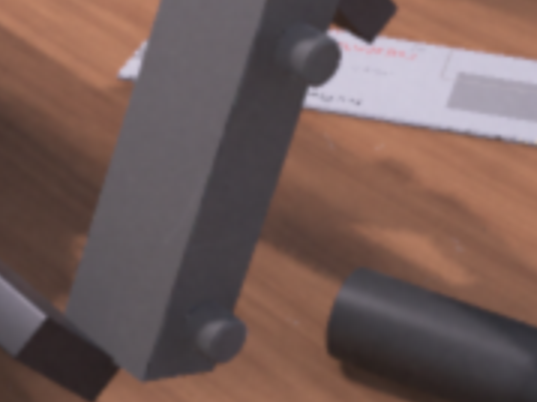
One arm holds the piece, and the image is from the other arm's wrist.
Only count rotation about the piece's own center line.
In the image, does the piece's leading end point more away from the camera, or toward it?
Toward
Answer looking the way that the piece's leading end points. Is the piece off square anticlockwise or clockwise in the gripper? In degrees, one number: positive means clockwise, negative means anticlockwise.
28
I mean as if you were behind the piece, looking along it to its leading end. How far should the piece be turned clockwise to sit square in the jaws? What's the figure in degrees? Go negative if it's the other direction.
-28
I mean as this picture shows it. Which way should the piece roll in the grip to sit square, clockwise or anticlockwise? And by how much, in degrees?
Clockwise, 28°
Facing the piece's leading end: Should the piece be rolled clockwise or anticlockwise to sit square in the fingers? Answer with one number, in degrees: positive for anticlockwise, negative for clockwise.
-28
